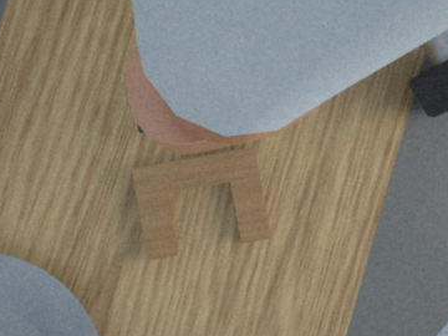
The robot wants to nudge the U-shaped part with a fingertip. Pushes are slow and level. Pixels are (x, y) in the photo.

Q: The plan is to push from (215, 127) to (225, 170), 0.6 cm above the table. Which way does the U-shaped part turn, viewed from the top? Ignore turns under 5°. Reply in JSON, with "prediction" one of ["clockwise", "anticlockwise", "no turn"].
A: {"prediction": "clockwise"}
